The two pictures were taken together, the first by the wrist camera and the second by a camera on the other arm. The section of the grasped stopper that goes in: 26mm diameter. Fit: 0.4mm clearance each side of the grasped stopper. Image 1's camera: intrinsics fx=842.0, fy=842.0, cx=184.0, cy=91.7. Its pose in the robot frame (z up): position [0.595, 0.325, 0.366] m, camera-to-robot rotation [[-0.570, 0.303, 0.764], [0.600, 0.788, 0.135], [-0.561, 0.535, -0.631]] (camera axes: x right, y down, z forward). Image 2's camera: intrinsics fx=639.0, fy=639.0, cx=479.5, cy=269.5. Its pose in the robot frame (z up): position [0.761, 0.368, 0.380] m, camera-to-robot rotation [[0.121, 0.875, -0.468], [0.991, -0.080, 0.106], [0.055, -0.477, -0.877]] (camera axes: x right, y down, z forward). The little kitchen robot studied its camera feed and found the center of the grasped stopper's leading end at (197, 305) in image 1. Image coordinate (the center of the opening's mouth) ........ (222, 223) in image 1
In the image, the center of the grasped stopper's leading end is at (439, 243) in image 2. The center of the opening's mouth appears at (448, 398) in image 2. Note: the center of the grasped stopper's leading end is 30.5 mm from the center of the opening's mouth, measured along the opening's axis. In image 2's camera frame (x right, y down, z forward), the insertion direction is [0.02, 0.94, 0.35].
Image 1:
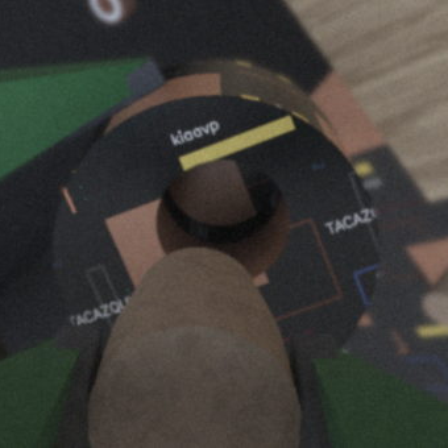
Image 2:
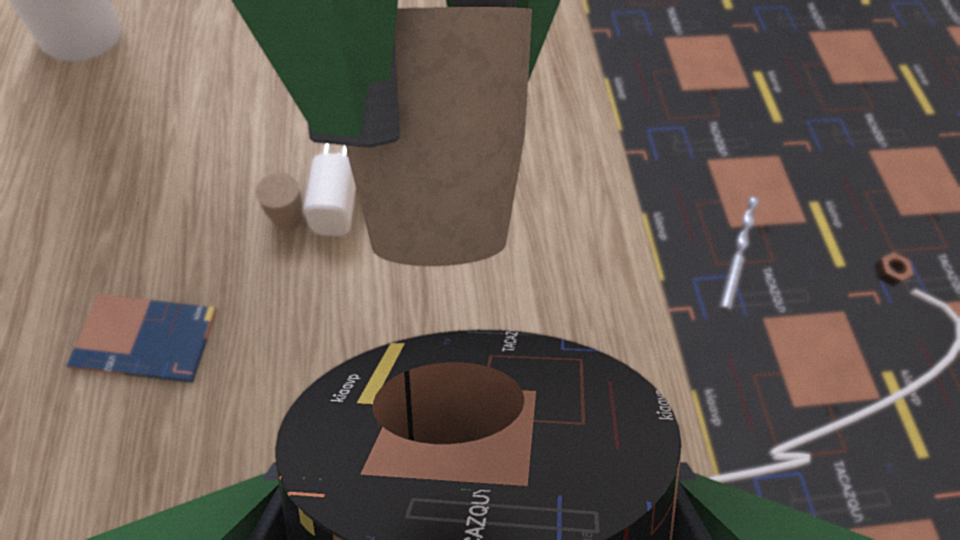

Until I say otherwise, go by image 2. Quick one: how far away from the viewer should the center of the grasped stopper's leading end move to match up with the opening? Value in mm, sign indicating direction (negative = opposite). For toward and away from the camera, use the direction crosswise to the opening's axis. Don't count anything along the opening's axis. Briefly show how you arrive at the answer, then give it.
Image 2: leading end at (439, 243), opening at (448, 398)
Image 1: leading end at (197, 305), opening at (222, 223)
Let g be the gap along the axis, d the offset away from image 2's camera, and s the offset to the right in image 2
s ≈ -0.4 mm
In image 2 it looks 23.3 mm out along the axis: 0.85 g + 0.52 d = 23.3
In image 1 it looks -4.5 mm across the axis (right is positive): 0.85 d + 0.52 s = -4.5
Solving: g = 30.5 mm, d = -5.0 mm
So: 5.0

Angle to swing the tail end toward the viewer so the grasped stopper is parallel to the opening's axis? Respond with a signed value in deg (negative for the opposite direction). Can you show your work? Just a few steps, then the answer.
If it were straight, the grasped stopper would be seen about 72° from end-on
It's seen about 72° from end-on
Its tail end leans 72 - 72 = 0°
So: 0
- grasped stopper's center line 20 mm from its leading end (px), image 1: (195, 370)
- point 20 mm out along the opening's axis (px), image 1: (223, 265)
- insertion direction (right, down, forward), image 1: [0.03, -0.22, 0.98]
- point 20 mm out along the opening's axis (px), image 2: (444, 294)
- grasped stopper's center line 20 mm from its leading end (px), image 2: (433, 109)
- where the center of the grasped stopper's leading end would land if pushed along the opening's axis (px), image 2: (447, 415)
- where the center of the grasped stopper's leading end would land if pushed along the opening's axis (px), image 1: (200, 234)
